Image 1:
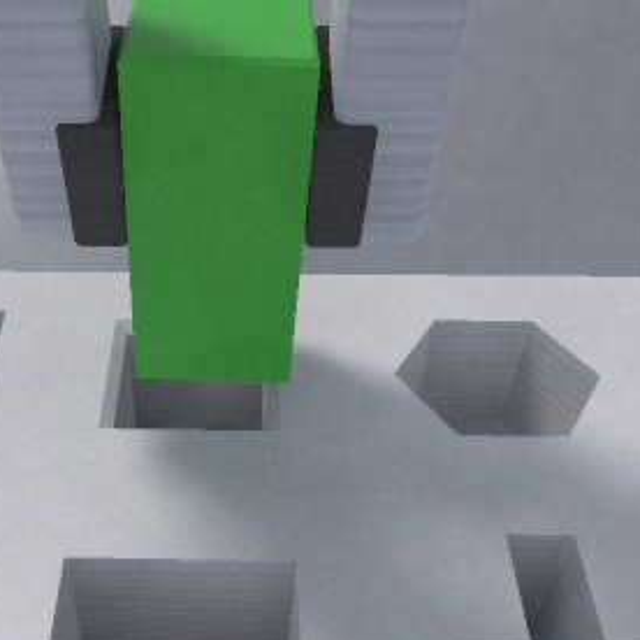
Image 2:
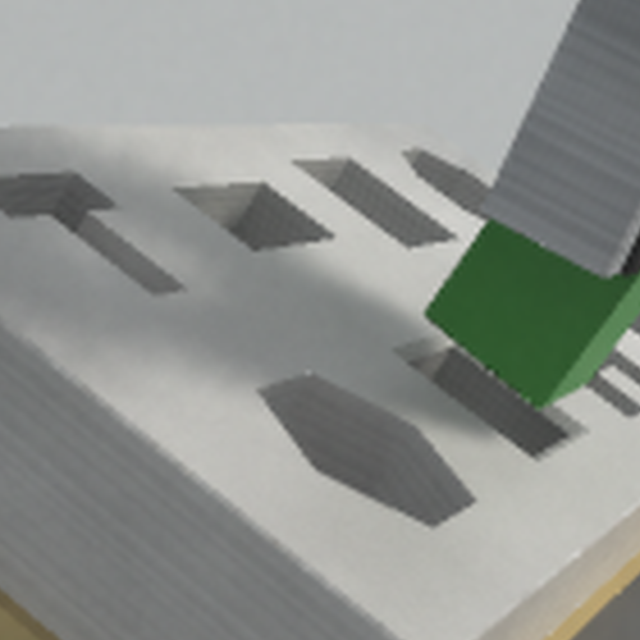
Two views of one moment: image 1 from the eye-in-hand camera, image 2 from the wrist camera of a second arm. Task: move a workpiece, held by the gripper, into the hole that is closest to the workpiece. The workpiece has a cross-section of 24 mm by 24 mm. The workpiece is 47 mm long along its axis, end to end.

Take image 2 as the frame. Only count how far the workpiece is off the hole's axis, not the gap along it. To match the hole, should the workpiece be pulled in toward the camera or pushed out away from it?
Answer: Pushed out
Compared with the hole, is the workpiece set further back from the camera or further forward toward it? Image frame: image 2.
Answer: Further forward
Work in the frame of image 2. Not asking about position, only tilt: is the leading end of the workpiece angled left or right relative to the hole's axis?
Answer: Left
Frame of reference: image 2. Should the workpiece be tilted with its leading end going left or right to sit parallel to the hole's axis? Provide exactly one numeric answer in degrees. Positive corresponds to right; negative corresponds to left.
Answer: +2.1
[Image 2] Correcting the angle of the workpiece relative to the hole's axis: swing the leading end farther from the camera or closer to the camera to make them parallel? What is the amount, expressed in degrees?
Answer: Closer, 1.8 deg
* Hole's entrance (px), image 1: (192, 371)
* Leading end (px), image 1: (214, 339)
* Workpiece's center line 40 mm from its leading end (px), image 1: (219, 82)
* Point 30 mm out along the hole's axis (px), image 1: (187, 209)
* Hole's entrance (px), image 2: (493, 391)
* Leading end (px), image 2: (505, 353)
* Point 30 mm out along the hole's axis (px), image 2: (592, 242)
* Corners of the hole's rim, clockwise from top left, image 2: (404, 355), (459, 337), (577, 425), (531, 452)
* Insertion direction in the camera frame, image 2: [-0.53, 0.81, 0.25]
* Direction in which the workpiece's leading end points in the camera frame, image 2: [-0.55, 0.79, 0.28]
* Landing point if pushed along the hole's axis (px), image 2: (480, 390)
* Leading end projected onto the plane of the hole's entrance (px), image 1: (214, 375)
